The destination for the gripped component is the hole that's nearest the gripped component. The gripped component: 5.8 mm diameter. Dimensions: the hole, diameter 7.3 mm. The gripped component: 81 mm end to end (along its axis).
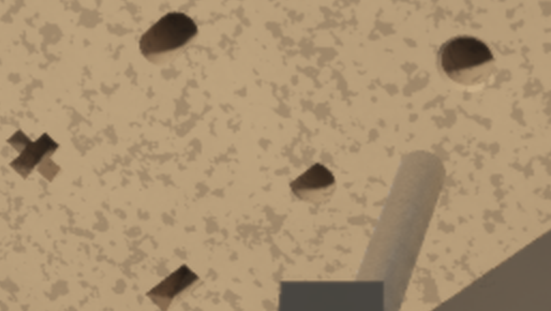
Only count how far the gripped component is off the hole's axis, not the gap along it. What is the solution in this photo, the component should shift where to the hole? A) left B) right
B
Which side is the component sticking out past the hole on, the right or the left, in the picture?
left
